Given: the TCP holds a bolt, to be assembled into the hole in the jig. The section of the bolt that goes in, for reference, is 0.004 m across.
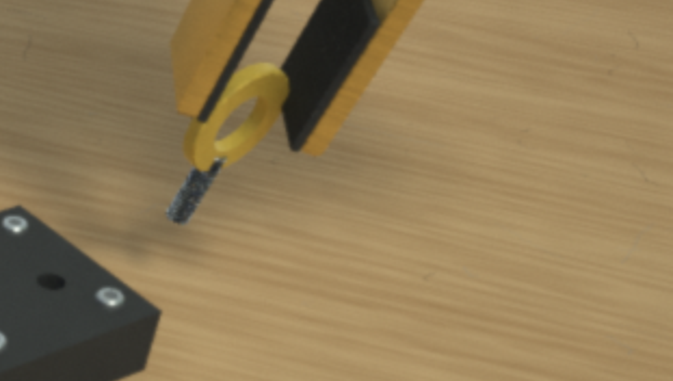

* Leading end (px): (176, 217)
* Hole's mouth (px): (51, 281)
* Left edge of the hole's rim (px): (36, 278)
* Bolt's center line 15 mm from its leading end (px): (224, 138)
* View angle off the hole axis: 57 degrees
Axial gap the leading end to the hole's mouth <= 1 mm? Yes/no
Yes
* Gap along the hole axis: 1 mm
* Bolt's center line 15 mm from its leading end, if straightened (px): (201, 130)
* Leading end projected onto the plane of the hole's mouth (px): (175, 220)
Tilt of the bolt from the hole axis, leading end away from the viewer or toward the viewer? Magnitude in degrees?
Away, 2 degrees
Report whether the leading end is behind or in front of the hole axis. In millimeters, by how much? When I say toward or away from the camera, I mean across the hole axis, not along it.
Behind, 25 mm
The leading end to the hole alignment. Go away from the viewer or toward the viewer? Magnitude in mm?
Toward, 25 mm
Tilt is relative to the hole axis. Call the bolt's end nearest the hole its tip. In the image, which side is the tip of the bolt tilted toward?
Left
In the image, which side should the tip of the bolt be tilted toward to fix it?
Right
